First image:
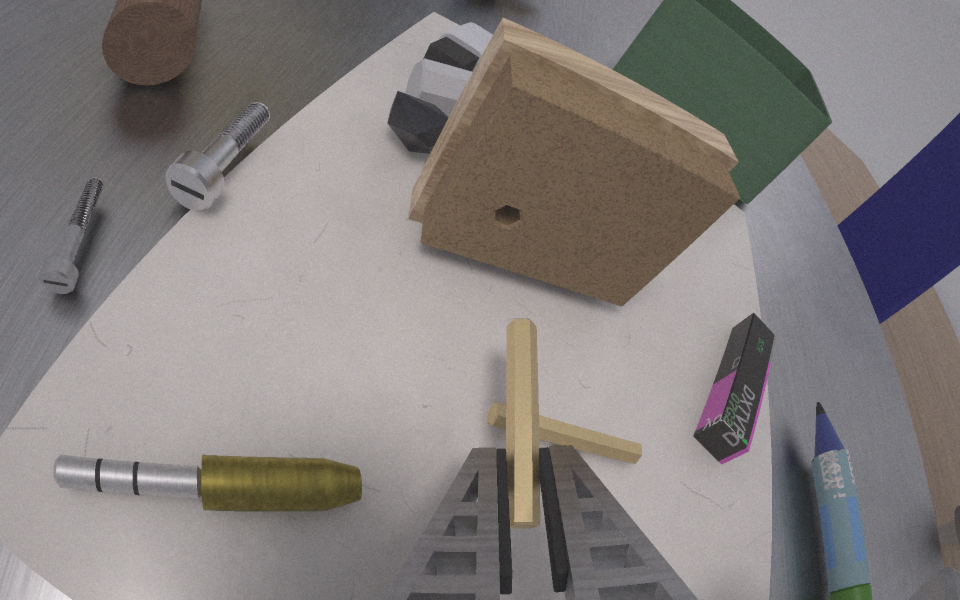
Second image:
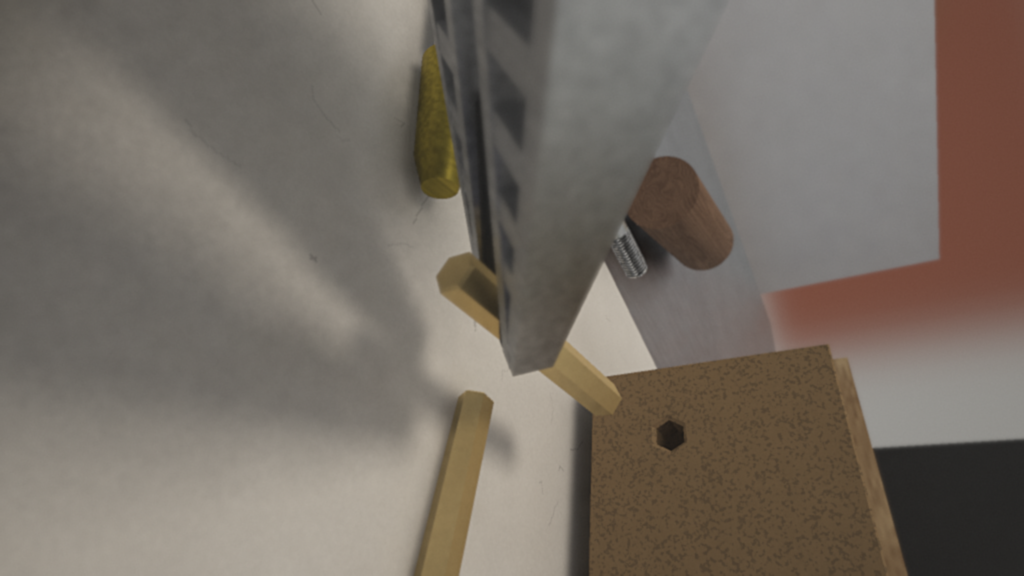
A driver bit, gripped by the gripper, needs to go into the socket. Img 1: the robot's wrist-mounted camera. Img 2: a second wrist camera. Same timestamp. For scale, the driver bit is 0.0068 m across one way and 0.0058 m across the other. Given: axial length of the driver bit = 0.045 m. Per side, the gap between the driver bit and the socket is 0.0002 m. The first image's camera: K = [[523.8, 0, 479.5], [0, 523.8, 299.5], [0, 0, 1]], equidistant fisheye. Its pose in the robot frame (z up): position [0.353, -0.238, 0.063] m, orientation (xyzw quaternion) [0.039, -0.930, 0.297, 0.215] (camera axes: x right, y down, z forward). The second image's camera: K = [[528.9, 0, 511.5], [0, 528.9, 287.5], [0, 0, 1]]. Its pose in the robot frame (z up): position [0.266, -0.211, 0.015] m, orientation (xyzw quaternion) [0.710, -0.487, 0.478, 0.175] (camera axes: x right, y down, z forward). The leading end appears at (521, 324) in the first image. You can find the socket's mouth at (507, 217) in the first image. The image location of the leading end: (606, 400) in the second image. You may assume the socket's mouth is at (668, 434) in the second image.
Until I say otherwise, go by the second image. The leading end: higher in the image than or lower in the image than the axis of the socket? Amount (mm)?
3.7 mm lower
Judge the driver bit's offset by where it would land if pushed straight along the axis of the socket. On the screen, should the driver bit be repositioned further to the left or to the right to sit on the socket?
It should be repositioned further to the right.
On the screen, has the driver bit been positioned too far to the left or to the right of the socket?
It has been positioned too far to the left.
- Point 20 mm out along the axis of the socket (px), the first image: (509, 278)
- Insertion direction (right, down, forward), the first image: [0.01, -0.80, 0.60]
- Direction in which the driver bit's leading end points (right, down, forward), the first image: [0.03, -0.83, 0.56]
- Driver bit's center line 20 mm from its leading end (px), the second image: (551, 354)
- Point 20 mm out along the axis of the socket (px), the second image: (637, 400)
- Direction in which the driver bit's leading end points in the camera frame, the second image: [0.56, 0.51, 0.65]
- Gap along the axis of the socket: 30.4 mm
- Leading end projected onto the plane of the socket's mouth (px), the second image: (659, 452)
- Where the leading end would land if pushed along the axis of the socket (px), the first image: (517, 228)
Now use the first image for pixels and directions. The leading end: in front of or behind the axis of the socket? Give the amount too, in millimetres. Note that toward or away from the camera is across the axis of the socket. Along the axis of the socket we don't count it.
4.0 mm behind
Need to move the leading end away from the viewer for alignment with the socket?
No
